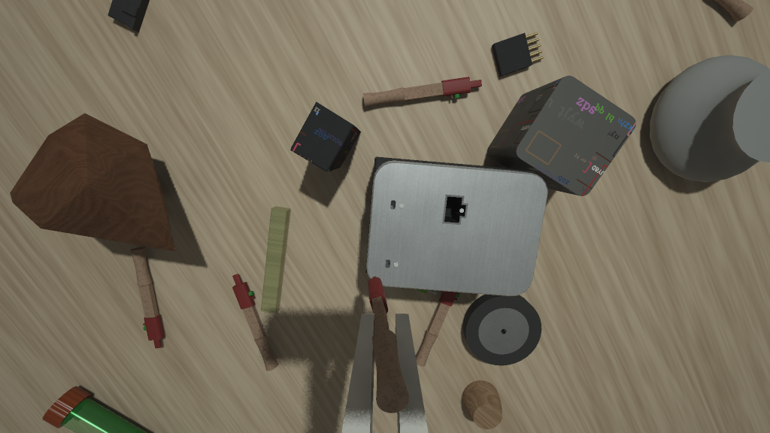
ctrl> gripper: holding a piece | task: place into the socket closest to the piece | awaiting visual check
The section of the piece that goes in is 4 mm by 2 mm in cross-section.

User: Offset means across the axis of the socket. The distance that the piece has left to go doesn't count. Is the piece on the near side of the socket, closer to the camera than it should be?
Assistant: No

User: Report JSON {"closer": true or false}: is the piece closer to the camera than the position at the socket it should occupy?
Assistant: {"closer": false}

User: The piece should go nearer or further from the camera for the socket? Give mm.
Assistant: Nearer, 4 mm.

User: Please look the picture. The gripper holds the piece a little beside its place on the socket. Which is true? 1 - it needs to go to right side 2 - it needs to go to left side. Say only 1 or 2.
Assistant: 1

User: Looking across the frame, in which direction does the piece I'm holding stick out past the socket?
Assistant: To the left.

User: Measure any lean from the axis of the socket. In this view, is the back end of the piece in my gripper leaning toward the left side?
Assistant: No

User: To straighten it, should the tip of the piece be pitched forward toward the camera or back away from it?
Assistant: The tip should be pitched back away from the camera.

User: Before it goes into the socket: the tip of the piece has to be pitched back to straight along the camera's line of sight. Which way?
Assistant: Away from the lens
